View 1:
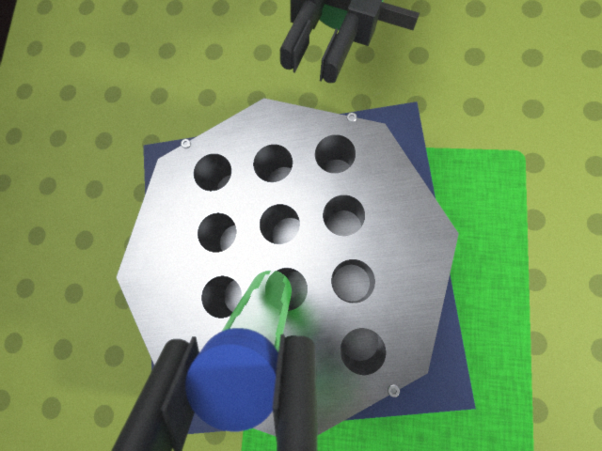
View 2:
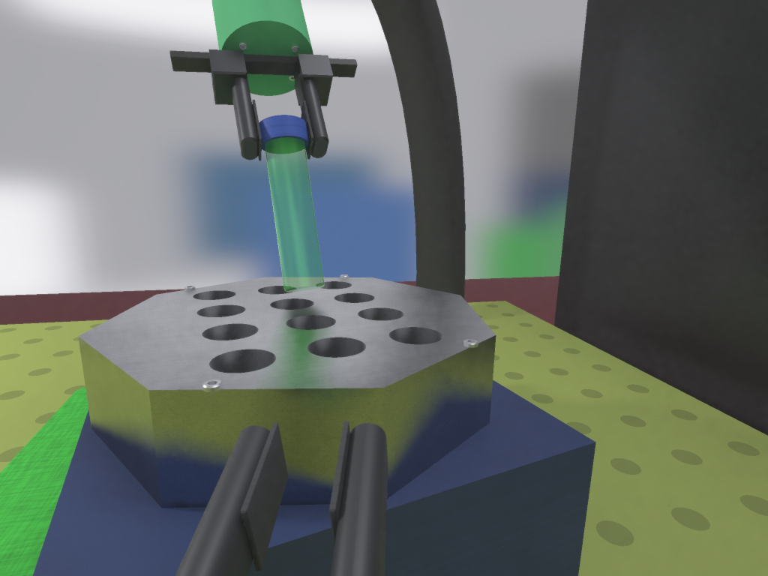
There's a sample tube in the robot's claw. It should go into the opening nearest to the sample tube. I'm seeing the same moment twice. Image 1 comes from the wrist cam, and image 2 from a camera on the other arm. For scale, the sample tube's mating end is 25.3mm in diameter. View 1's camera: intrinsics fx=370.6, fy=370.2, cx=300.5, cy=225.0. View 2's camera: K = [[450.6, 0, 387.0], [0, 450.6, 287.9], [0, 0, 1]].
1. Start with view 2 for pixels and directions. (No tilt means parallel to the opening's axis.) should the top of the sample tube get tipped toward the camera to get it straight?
yes
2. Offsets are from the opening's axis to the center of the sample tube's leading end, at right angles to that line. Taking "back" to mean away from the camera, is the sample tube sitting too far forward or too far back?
too far back
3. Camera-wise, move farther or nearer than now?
Nearer
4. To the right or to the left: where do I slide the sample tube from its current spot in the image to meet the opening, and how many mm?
To the left, 8.0 mm
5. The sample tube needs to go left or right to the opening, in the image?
Left
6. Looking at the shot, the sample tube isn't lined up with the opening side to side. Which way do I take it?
Left
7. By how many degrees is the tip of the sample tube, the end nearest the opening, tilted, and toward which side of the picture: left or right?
6.0° to the right
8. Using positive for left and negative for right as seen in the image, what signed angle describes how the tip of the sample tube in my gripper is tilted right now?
-6.0°
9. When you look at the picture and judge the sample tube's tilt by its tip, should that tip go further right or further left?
The tip should go further left.
